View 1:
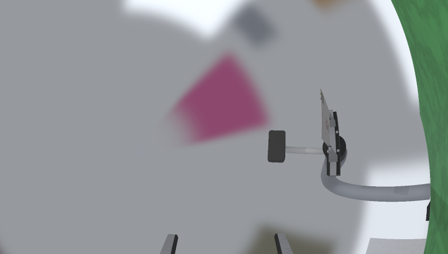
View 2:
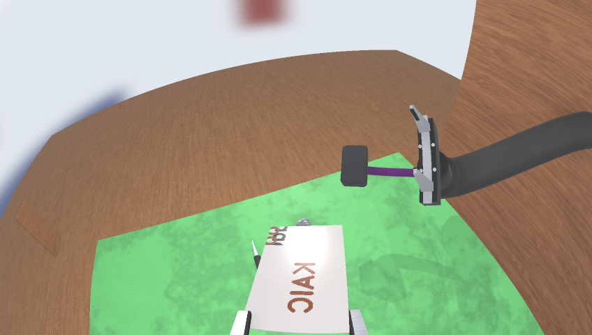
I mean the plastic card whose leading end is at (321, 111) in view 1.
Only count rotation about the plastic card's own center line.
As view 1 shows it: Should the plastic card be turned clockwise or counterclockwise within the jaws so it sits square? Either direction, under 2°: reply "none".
counterclockwise
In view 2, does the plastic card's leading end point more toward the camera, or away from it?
away
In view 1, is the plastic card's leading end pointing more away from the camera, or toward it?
toward
